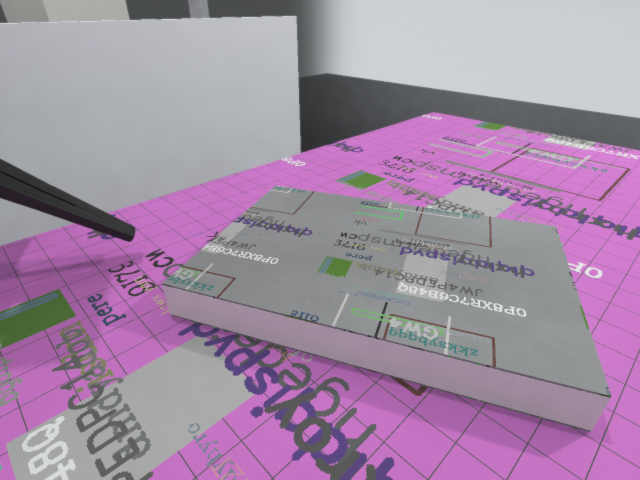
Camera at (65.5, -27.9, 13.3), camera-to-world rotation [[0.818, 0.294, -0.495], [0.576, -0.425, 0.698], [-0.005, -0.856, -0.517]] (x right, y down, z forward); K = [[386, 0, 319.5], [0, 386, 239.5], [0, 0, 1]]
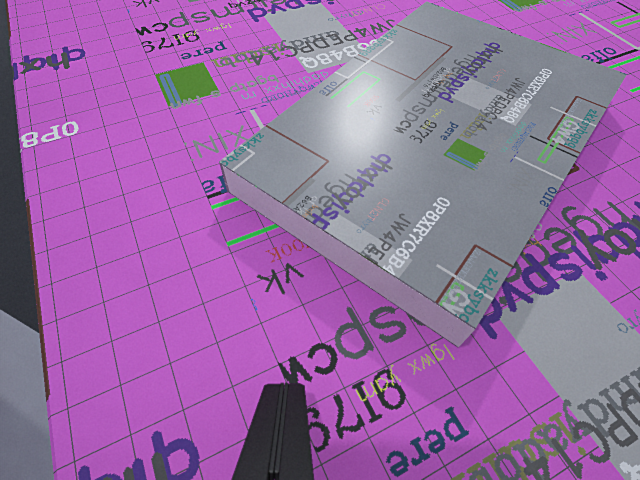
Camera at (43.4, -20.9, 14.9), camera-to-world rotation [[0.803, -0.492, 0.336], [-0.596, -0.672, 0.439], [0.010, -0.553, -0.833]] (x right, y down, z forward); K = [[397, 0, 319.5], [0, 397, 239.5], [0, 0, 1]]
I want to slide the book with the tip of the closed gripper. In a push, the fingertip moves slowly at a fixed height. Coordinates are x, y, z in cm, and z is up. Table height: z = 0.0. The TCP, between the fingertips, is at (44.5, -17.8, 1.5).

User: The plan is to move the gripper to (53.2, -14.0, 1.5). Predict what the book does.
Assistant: It slides along with almost no turn.

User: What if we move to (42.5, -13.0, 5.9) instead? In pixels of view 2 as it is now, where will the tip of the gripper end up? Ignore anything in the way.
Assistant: (114, 244)

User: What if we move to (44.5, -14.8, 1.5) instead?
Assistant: (237, 316)
